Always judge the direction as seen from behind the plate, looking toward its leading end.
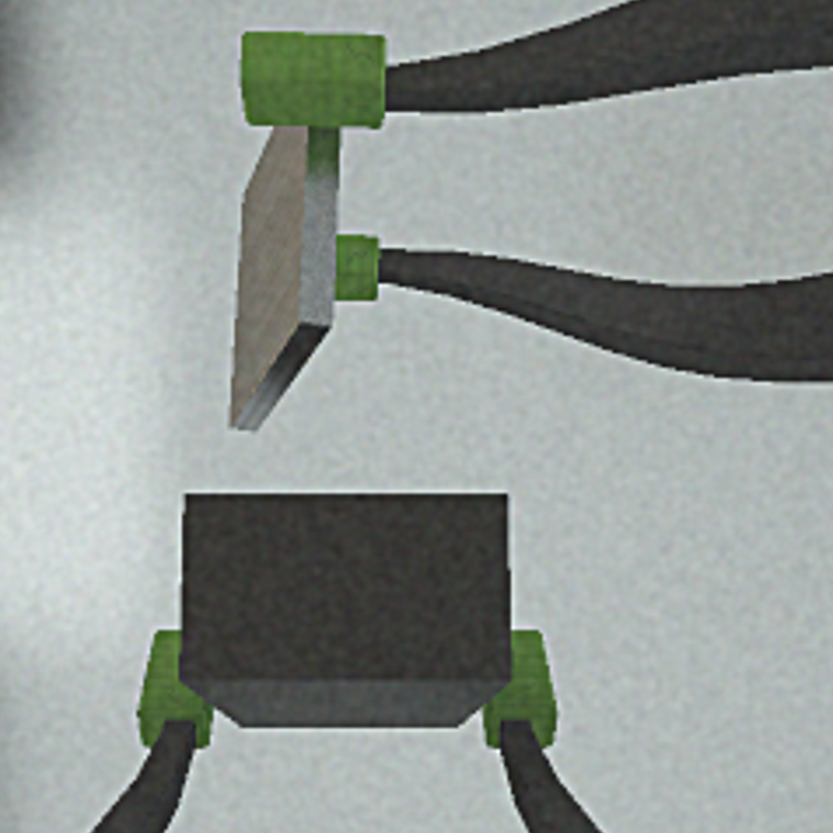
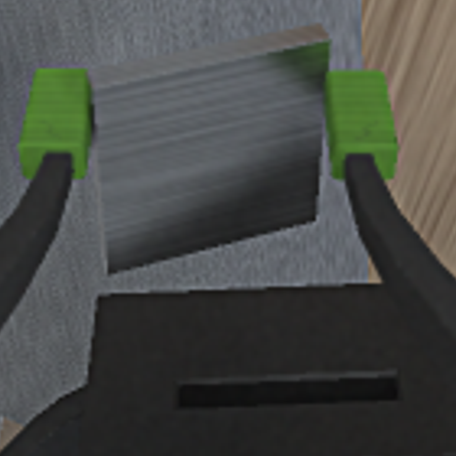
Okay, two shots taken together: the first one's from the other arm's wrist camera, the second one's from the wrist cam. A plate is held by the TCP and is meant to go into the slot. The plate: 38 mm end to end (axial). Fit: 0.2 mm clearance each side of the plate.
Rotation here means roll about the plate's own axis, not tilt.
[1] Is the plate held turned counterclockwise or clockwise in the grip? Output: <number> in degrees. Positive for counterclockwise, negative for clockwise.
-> 19
